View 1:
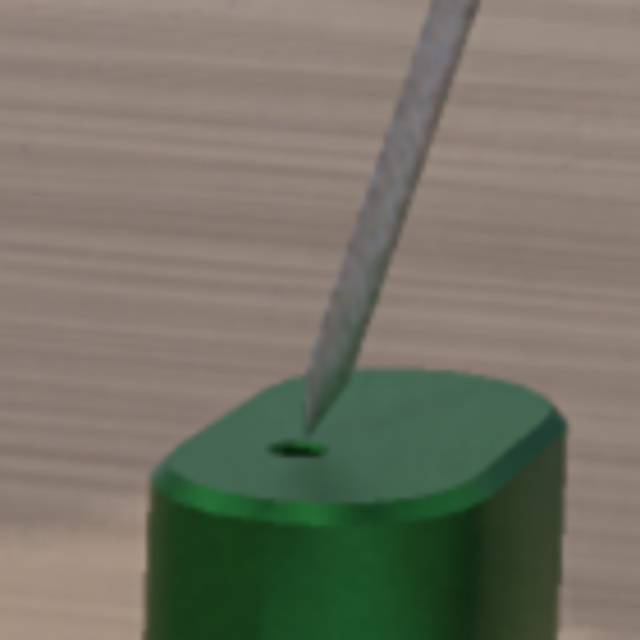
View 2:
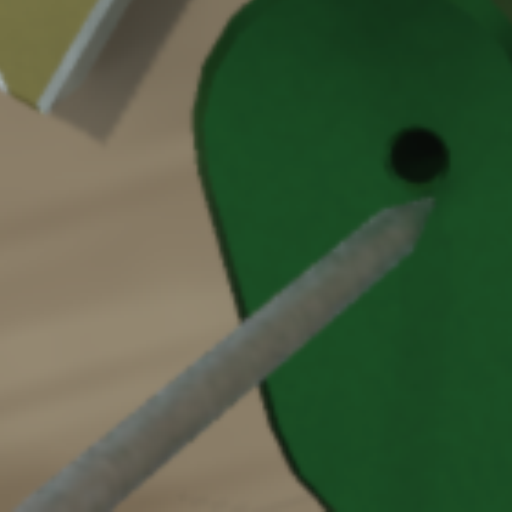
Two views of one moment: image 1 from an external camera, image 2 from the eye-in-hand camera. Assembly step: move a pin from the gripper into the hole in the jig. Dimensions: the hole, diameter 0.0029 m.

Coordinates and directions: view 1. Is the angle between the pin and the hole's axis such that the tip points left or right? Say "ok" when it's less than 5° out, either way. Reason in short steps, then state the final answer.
Tip at (307, 435)
20 mm back along its center line: (421, 102)
If it were straight, that would be at (322, 76)
The difference has a component of 100.0 px right
At about 18.45 px/mm, that's 100.0 / 18.45 = 5.4 mm
Its back end leans asin(5.4 / 20) = 16° that way, so its tip points left
So: left
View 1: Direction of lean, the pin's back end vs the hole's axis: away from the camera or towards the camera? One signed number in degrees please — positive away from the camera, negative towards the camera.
-6
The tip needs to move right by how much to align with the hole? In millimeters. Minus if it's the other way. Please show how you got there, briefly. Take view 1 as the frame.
Tip at (307, 435), hole at (298, 449)
Gap along the axis ≈ 0.2 mm
Pushed straight in, it lands at (307, 439)
Its miss has a component of 8.3 px right
Scale that way ≈ 18.38 px/mm
Offset = 8.3 / 18.38 = 0.5 mm
So: -0.5
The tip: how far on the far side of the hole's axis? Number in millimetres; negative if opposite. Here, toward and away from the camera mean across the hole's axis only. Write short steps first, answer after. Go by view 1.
View 1: tip at (307, 435), hole at (298, 449)
View 2: tip at (432, 200), hole at (416, 159)
Let g be the gap along the axis, d the offset away from view 1's camera, and s the offset to the right in view 1
s ≈ 0.5 mm
In view 1 it looks 0.8 mm out along the axis: 0.97 g + 0.25 d = 0.8
In view 2 it looks 1.9 mm across the axis (right is positive): 0.91 d - 0.4 s = 1.9
Solving: g = 0.2 mm, d = 2.3 mm
So: +2.3
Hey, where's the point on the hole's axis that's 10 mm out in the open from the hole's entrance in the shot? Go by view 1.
(305, 268)
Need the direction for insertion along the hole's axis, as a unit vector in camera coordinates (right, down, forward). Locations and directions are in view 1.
[-0.05, 1.00, 0.08]
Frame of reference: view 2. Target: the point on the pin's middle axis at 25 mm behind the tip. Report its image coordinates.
(119, 463)
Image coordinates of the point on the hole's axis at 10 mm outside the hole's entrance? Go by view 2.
(364, 238)
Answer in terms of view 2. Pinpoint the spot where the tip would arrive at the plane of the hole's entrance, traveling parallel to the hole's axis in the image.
(433, 199)
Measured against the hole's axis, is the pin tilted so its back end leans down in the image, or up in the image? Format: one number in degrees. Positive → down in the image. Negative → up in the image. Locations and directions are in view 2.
+3
